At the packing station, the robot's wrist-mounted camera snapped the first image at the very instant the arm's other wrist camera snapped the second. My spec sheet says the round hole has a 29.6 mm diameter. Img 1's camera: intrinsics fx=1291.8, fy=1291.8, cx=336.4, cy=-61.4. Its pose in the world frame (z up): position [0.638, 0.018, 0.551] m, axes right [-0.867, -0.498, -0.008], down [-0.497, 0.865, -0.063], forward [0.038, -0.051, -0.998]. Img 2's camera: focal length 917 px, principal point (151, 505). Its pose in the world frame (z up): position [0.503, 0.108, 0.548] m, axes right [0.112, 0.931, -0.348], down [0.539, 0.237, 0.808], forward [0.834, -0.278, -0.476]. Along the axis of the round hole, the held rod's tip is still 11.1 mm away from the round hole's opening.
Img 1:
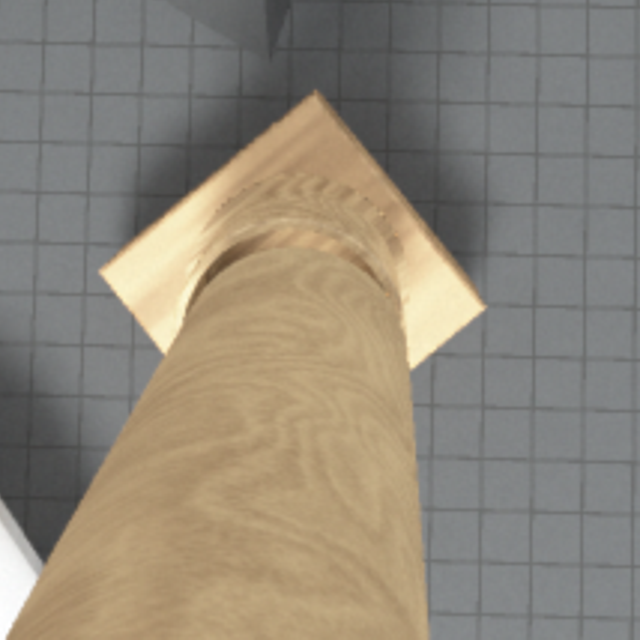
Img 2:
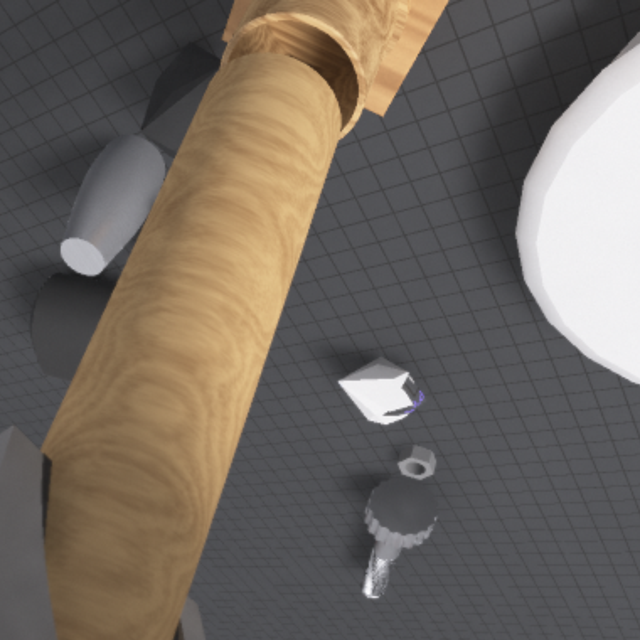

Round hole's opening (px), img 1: (288, 338)
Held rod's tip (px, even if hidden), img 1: (294, 358)
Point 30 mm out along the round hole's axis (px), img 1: (277, 403)
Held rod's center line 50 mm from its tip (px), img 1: (257, 523)
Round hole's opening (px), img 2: (290, 87)
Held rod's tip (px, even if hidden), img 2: (272, 114)
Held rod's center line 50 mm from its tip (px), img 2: (206, 282)
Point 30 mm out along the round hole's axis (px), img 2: (249, 176)
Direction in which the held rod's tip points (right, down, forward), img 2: [0.31, -0.82, 0.48]
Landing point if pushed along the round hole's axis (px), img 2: (287, 83)
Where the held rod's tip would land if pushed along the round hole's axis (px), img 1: (297, 337)

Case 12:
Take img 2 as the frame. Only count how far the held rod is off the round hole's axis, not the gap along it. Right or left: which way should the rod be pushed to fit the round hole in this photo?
It should be pushed to the right.

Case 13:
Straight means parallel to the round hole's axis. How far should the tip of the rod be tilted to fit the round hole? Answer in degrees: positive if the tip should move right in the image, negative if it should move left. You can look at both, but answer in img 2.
+2.4°

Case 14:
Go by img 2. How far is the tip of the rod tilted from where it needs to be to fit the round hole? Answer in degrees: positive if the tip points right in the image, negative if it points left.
-2.4°

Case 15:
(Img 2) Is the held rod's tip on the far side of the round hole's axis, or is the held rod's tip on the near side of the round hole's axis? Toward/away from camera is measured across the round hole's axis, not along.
Near side

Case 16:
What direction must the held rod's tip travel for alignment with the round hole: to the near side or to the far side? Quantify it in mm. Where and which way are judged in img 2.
Far side, 1 mm

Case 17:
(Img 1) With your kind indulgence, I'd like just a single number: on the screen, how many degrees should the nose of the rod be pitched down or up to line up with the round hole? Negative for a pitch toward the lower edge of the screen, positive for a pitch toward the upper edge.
-2.0°

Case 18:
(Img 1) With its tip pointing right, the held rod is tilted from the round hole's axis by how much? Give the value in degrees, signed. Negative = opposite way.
1.5
